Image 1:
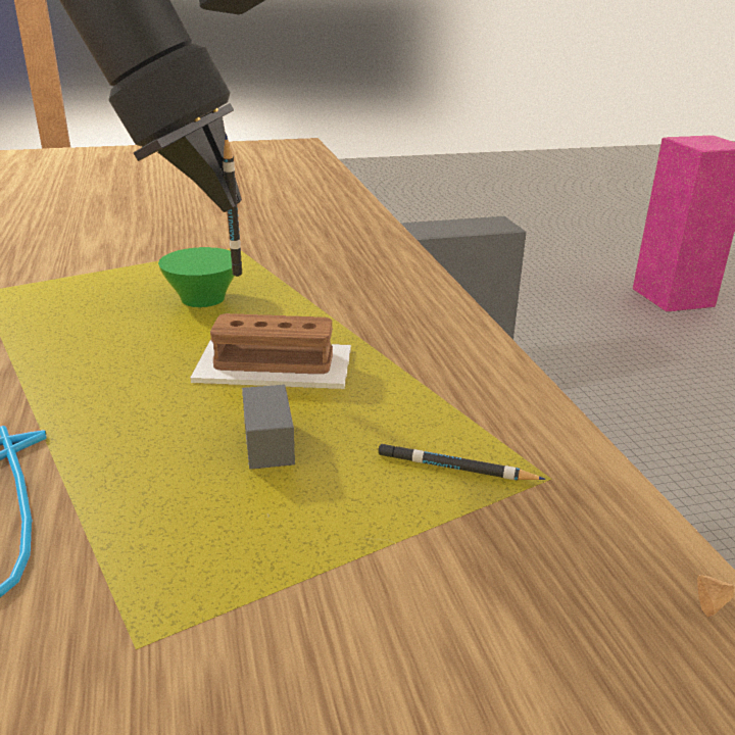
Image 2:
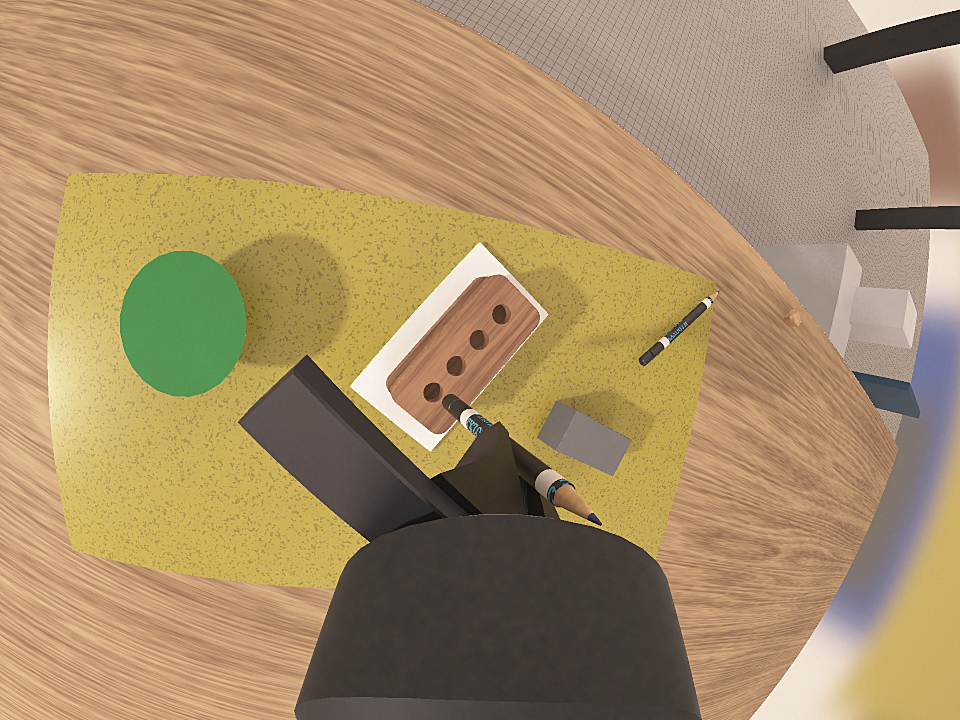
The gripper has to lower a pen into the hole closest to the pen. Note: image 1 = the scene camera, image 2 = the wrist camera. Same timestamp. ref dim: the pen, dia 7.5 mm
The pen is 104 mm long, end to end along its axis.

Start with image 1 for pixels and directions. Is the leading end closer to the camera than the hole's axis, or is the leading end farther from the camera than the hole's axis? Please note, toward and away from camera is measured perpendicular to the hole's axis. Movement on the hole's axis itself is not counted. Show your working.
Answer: Image 1: leading end at (237, 274), hole at (236, 323)
Image 2: leading end at (449, 401), hole at (433, 392)
Let g be the gap along the axis, d the offset away from image 1's camera, and s the offset to the right in image 1
s ≈ 3.2 mm
In image 1 it looks 35.7 mm out along the axis: 0.91 g + 0.42 d = 35.7
In image 2 it looks 7.7 mm out along the axis: 0.3 g - 0.91 d - 0.28 s = 7.7
Solving: g = 37.8 mm, d = 3.0 mm
Answer: farther
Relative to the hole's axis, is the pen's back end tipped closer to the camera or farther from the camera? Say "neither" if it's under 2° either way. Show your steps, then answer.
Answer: If it were straight, the pen would be seen about 69° from end-on
It's seen about 62° from end-on
Its back end leans 69 - 62 = 7° closer to the camera, so its leading end points farther from the camera
Answer: closer
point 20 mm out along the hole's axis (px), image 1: (234, 299)
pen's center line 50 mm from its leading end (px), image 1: (232, 211)
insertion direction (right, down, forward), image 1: [-0.01, 0.88, 0.48]
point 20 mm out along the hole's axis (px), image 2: (442, 401)
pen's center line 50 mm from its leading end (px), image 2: (500, 443)
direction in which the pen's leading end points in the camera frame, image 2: [-0.40, -0.20, 0.89]
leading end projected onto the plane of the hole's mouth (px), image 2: (431, 384)
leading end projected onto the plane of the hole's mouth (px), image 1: (240, 321)
